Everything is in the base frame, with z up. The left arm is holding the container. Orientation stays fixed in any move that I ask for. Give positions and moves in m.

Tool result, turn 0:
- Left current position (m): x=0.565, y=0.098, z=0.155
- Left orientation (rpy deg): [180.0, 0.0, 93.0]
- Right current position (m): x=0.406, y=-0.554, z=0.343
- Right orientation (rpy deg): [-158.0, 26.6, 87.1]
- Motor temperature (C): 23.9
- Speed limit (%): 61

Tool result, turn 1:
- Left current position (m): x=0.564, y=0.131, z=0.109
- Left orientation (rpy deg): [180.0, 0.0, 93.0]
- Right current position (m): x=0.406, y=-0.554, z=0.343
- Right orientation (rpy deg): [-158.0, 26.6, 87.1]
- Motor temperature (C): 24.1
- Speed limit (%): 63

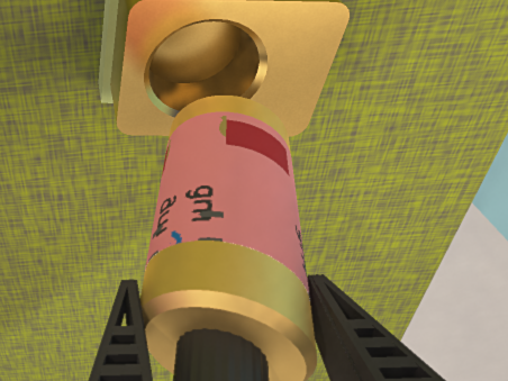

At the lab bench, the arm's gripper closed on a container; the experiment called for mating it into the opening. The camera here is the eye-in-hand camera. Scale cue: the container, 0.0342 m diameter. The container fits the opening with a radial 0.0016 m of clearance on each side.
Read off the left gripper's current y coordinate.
0.131 m

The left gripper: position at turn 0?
x=0.565, y=0.098, z=0.155

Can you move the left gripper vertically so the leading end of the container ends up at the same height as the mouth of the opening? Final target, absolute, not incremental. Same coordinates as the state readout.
x=0.564, y=0.131, z=0.087

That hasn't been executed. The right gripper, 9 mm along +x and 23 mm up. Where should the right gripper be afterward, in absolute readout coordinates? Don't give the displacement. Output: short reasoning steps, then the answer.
Now at x=0.406, y=-0.554, z=0.343
Move by x=0.009, y=0.000, z=0.023
x: 0.406 + 0.009 = 0.415
y: -0.554 + 0.000 = -0.554
z: 0.343 + 0.023 = 0.366
Final answer: x=0.415, y=-0.554, z=0.366
